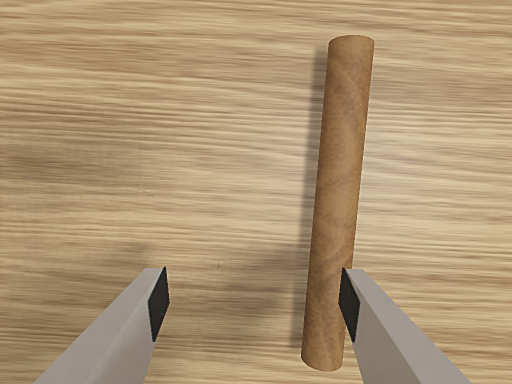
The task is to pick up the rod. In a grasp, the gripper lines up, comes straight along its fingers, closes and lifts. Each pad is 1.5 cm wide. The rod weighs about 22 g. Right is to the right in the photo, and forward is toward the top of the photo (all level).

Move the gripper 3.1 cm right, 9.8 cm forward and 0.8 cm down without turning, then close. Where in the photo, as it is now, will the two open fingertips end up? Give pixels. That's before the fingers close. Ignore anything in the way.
(256, 5) and (429, 6)

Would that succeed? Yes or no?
No

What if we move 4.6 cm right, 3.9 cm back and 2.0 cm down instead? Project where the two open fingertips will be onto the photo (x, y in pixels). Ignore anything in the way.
(290, 356) and (432, 356)

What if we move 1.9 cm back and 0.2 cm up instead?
(167, 340) and (340, 341)
